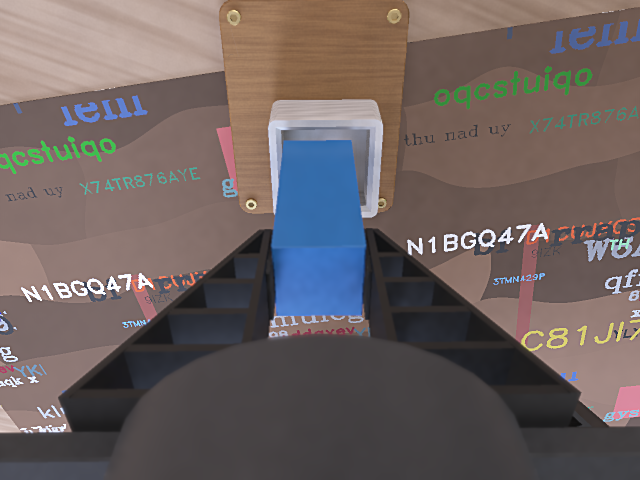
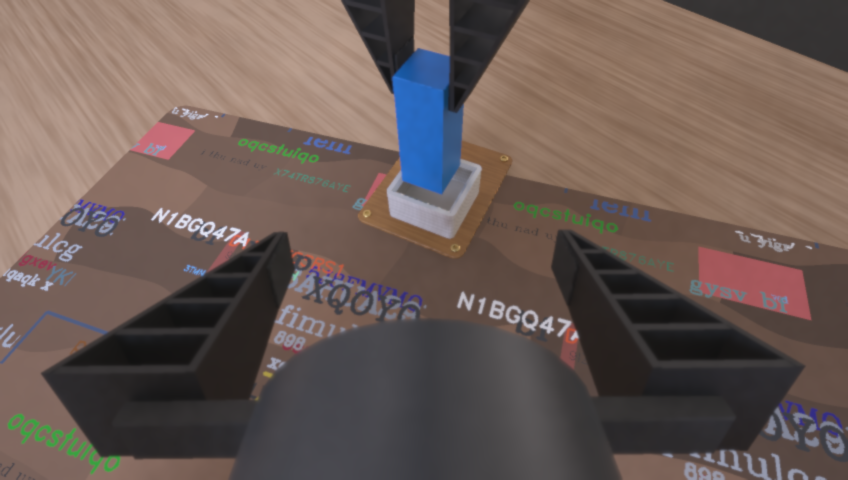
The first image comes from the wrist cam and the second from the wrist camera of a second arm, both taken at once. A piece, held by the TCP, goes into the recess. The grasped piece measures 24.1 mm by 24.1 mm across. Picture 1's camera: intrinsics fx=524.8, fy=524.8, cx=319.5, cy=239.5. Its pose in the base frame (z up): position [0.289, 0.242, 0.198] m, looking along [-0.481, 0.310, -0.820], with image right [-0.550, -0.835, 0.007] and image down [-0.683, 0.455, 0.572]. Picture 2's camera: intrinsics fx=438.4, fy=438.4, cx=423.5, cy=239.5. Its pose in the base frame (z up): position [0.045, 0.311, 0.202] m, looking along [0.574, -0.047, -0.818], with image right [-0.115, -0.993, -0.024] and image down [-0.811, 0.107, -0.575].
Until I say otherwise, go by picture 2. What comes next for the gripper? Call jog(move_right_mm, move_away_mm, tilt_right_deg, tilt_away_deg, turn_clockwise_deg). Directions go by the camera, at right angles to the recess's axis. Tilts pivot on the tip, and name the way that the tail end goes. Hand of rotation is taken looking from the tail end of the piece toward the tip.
jog(1.9, -2.8, 0, 0, 0)
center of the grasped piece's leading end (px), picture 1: (317, 170)
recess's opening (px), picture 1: (325, 171)
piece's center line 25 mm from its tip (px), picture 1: (318, 205)
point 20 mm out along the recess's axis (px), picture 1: (326, 199)
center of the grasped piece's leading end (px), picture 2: (431, 173)
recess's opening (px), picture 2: (434, 179)
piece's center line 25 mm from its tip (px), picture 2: (431, 138)
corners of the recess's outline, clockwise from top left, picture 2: (422, 152), (472, 169), (449, 208), (395, 189)
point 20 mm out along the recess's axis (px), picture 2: (434, 152)
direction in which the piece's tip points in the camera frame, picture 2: [0.02, 0.57, 0.82]
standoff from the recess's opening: 1.8 mm
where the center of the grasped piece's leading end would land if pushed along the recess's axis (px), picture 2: (431, 175)
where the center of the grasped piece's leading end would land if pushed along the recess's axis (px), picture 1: (317, 168)
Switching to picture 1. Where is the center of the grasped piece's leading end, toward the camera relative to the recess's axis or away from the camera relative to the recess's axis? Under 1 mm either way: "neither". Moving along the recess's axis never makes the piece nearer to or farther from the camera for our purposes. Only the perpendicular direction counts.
toward
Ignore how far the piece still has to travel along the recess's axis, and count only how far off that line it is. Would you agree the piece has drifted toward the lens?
Yes
